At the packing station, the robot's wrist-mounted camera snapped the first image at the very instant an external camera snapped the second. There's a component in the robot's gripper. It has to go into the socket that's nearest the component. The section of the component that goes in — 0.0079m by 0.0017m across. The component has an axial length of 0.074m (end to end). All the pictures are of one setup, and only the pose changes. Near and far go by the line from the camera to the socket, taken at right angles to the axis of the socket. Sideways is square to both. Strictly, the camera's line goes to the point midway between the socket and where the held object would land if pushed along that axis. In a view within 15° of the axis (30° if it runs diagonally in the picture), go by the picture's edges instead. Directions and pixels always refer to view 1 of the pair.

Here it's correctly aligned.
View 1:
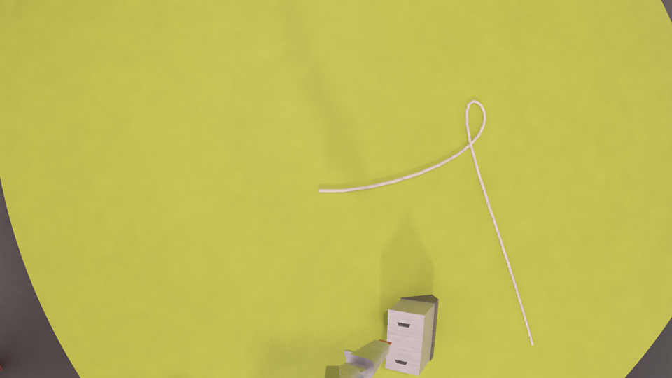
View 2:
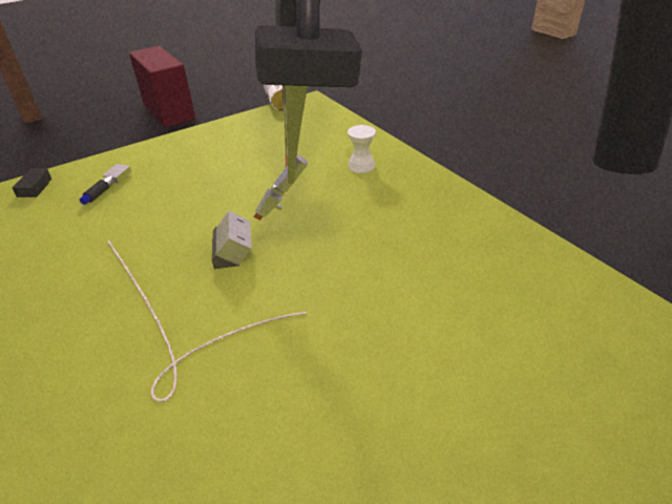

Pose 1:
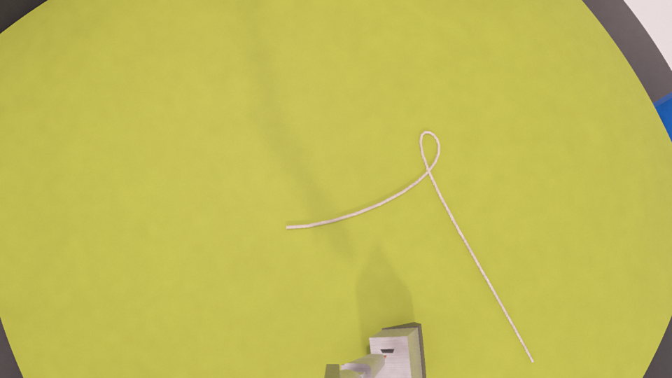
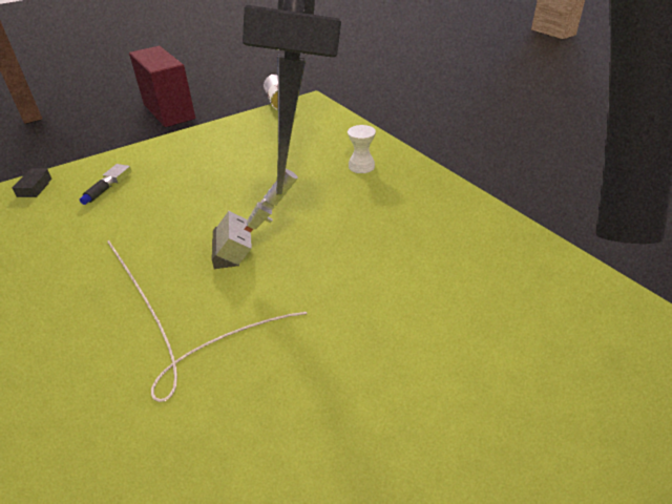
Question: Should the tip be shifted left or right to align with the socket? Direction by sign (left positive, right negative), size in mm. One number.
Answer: -0.2

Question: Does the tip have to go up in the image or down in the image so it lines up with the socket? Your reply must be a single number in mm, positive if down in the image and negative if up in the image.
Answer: -0.4

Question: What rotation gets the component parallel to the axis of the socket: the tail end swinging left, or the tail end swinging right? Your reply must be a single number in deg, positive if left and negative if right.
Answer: 0

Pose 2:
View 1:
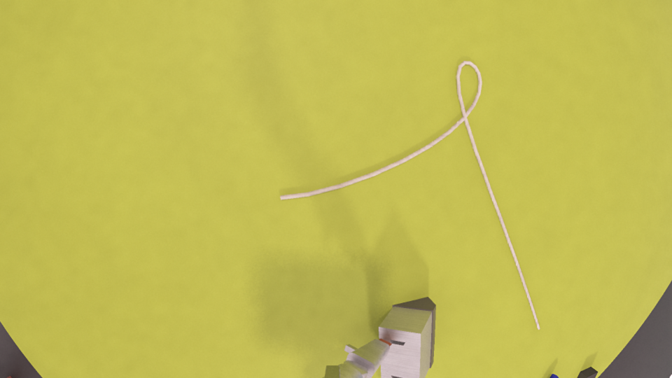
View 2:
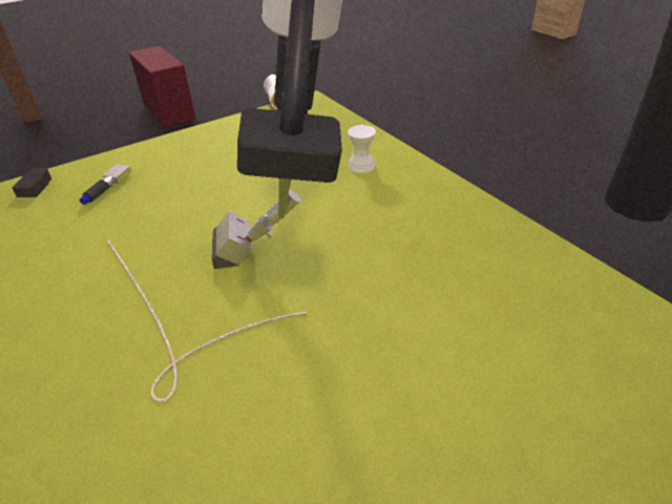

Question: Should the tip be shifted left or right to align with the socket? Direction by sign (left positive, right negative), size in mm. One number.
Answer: -5.9

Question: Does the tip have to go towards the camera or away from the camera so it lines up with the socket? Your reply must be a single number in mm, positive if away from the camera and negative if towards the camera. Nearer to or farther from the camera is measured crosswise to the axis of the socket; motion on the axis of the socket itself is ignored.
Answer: -3.5

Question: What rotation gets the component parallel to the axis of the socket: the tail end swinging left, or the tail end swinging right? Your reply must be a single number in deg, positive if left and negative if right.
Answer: -7

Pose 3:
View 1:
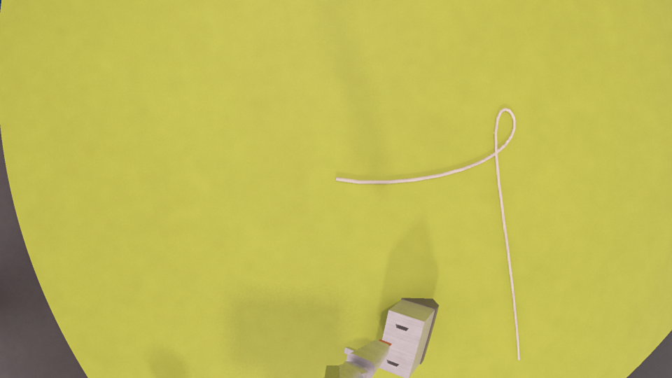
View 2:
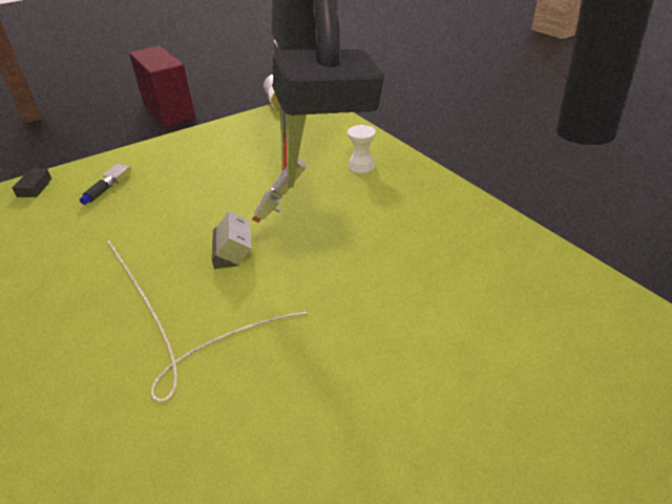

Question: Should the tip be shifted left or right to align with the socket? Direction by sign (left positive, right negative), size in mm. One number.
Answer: -0.3

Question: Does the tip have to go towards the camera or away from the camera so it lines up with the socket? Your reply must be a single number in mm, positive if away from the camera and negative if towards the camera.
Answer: +0.2
